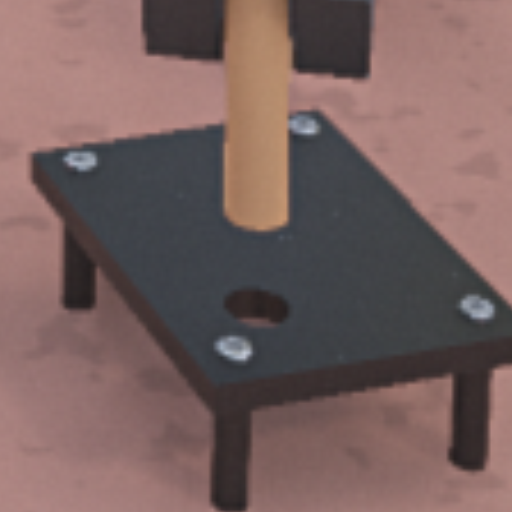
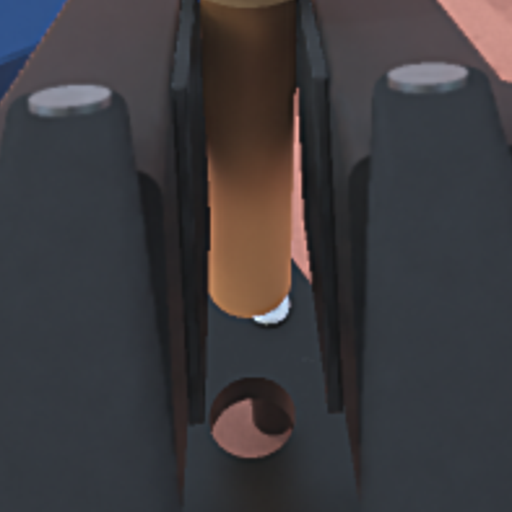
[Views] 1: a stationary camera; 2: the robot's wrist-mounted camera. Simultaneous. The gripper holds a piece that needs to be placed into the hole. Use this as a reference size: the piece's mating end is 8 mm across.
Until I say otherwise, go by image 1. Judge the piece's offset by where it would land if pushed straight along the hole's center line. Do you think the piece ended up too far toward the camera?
Yes

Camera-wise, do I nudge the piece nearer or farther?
farther
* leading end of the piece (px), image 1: (256, 213)
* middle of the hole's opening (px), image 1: (257, 306)
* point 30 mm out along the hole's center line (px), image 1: (265, 101)
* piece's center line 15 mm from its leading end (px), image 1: (256, 107)
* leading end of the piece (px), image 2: (249, 280)
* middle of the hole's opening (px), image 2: (252, 416)
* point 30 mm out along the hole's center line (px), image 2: (242, 246)
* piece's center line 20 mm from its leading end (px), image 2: (249, 154)
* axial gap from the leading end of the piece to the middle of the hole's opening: 17 mm
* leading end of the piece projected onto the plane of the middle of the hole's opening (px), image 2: (254, 371)
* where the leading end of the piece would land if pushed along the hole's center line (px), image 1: (252, 327)
